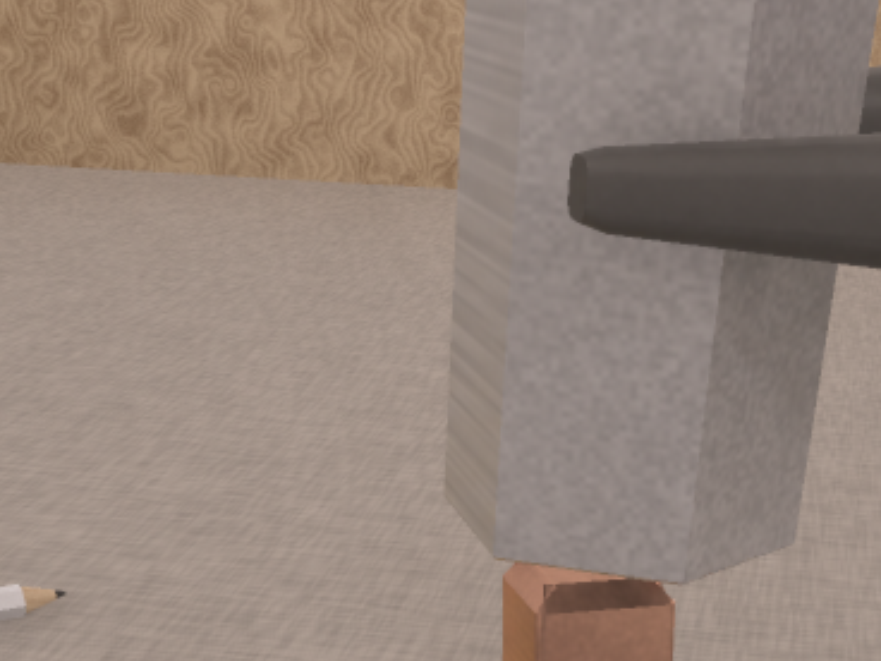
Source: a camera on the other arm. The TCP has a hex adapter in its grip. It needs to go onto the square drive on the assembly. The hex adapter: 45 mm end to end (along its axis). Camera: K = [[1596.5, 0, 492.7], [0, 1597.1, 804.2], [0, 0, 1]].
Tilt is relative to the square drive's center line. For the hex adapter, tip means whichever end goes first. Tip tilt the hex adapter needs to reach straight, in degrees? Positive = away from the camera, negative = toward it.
-4°
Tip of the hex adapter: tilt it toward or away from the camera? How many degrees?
Toward, 4°
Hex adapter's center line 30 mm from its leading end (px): (653, 137)
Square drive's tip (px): (587, 566)
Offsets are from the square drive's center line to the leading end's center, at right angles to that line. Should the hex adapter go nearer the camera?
No
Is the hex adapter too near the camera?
Yes
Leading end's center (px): (615, 522)
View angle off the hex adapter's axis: 71°
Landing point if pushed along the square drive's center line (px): (613, 585)
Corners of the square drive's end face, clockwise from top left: (514, 555), (624, 547), (663, 579), (546, 587)
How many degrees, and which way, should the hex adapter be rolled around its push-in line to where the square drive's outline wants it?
2° clockwise.
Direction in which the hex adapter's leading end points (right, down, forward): [-0.06, 0.87, 0.48]
